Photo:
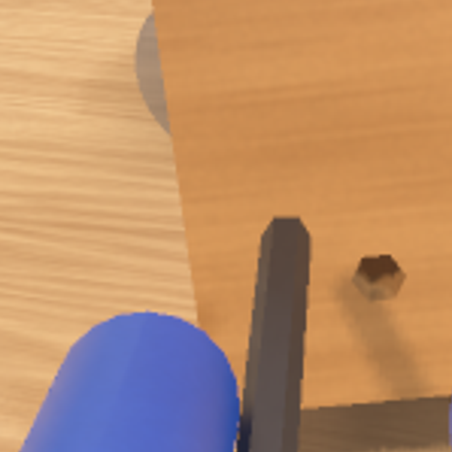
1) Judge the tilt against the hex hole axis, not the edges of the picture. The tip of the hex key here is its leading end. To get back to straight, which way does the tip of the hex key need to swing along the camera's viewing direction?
Away from the camera
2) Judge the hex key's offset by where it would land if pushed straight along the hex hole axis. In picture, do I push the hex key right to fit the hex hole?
Yes
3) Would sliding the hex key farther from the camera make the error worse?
No
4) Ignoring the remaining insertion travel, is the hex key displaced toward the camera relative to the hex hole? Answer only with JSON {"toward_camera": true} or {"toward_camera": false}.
{"toward_camera": true}
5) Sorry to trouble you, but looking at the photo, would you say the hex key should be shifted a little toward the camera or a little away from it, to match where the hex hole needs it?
away
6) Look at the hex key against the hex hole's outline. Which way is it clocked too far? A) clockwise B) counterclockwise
A
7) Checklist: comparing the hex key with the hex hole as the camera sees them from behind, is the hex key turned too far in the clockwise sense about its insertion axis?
Yes
